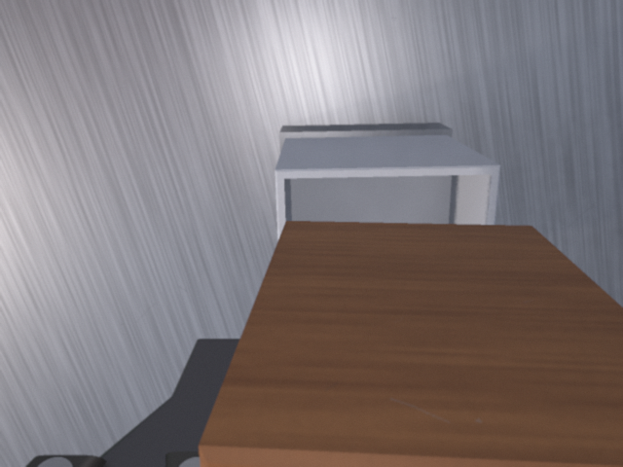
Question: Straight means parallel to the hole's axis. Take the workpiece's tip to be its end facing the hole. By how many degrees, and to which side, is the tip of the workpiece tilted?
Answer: 4° to the right

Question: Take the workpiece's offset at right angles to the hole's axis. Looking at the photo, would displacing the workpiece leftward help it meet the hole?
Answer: No

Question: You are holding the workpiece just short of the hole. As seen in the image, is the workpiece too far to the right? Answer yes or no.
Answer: No

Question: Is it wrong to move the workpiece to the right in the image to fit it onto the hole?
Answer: No

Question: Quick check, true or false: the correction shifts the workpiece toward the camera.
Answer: True
